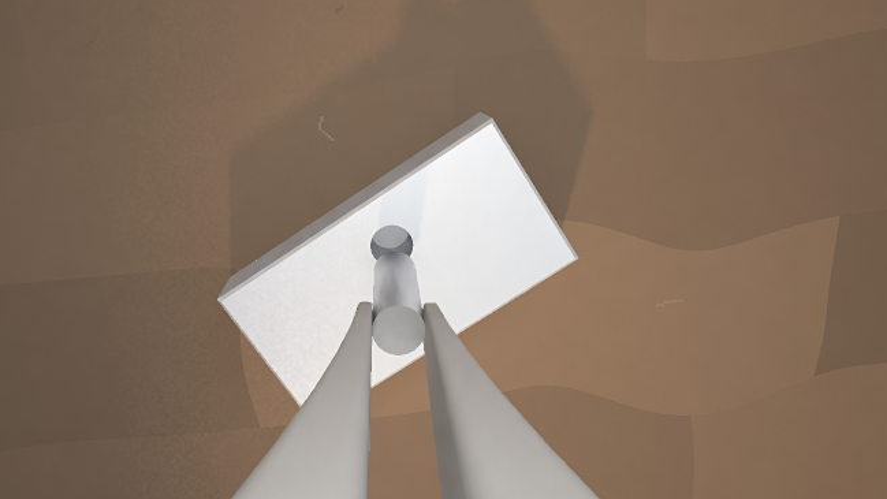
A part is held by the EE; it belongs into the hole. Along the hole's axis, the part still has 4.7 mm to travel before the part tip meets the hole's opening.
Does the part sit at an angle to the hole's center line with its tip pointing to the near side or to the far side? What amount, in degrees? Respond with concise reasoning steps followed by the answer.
Tip at (394, 271)
30 mm back along its center line: (397, 313)
If it were straight, that would be at (400, 312)
The difference has a component of 0.3 px to the far side
At about 4.45 px/mm, that's 0.3 / 4.45 = 0.1 mm
Its back end leans asin(0.1 / 30) = 0° that way
Answer: 0 deg
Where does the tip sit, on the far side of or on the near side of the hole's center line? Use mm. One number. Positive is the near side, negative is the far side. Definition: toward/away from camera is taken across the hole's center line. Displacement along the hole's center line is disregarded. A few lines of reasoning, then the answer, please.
Tip at (394, 271), hole at (391, 245)
Gap along the axis ≈ 4.7 mm
Pushed straight in, it lands at (394, 266)
Its miss has a component of 20.3 px to the far side
Scale that way ≈ 3.73 px/mm
Offset = 20.3 / 3.73 = 5.4 mm
Answer: -5.4
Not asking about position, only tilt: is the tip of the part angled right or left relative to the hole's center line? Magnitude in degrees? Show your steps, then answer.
Tip at (394, 271)
30 mm back along its center line: (397, 313)
If it were straight, that would be at (400, 312)
The difference has a component of 3.3 px left
At about 4.72 px/mm, that's 3.3 / 4.72 = 0.7 mm
Its back end leans asin(0.7 / 30) = 1° that way, so its tip points right
Answer: 1 deg right
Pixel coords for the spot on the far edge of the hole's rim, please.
(394, 266)
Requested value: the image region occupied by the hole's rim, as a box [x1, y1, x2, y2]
[370, 225, 413, 266]
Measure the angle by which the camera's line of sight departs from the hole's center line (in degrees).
15
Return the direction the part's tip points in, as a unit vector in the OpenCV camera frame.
[-0.01, -0.25, 0.97]
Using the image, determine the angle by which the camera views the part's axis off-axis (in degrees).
17
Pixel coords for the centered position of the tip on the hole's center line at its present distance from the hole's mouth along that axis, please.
(392, 250)
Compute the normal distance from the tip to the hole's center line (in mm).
5.4
